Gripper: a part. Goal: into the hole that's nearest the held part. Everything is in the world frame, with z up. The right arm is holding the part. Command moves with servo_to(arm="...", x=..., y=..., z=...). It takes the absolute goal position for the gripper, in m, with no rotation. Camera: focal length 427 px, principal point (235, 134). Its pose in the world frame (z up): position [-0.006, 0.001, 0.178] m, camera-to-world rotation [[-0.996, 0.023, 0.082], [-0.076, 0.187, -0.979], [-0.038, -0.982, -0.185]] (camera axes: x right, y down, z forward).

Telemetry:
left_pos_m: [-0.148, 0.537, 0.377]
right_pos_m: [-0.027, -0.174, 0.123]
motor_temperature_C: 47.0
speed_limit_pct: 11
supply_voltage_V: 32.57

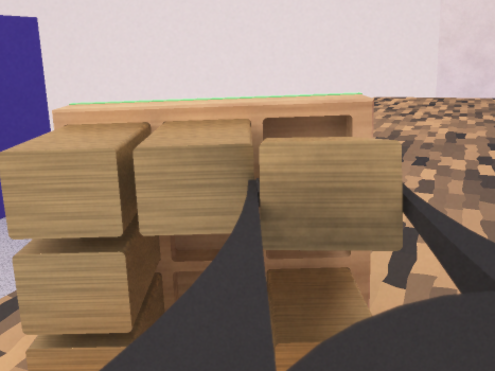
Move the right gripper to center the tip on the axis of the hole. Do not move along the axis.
servo_to(arm="right", x=-0.028, y=-0.174, z=0.133)
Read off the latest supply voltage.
32.57 V
